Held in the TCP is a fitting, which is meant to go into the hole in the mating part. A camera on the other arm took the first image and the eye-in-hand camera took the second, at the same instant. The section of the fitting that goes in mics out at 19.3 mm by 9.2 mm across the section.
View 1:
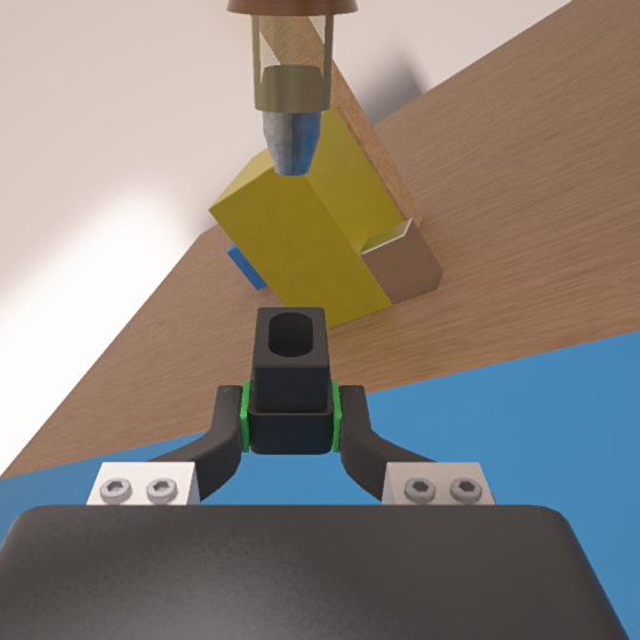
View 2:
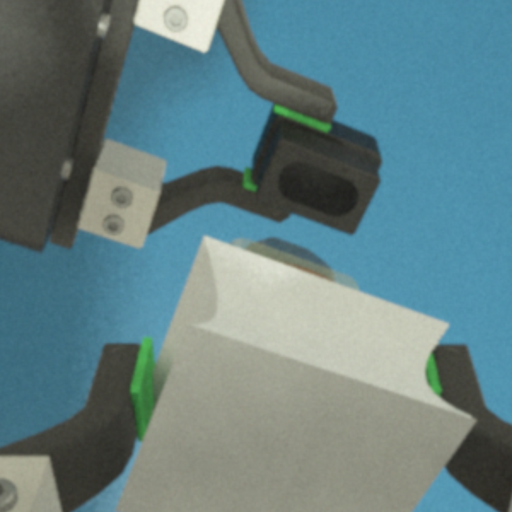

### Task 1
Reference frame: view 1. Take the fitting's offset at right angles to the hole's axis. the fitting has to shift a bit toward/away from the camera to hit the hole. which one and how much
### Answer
away, 8.3 mm

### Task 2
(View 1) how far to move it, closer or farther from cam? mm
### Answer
farther, 8.3 mm

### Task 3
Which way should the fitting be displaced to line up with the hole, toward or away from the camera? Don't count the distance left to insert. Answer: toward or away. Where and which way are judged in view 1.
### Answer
away
